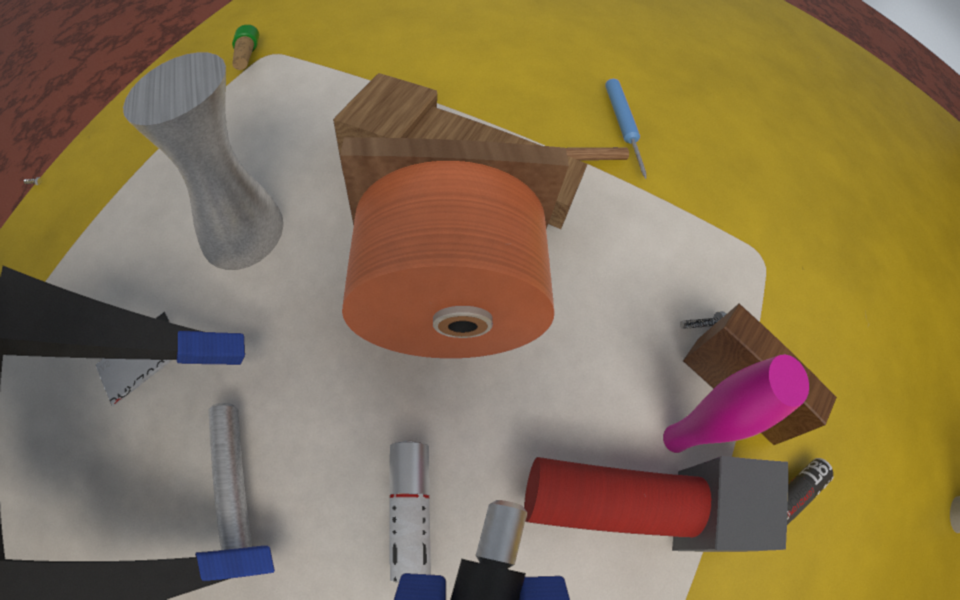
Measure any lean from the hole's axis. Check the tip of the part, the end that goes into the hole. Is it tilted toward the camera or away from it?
Away from it
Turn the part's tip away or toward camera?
toward
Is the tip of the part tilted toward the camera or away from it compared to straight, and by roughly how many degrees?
Away from the camera, 4°
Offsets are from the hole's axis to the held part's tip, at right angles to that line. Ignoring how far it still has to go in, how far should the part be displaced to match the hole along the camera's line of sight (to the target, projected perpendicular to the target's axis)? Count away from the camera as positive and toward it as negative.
+21 mm
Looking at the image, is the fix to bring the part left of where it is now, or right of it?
The fix is to bring it left.
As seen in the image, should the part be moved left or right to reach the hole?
Left
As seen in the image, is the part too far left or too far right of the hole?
Too far right
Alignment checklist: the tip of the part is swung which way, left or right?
right
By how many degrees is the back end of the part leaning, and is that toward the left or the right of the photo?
15°, toward the left.
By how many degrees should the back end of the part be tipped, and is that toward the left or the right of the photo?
15°, toward the right.
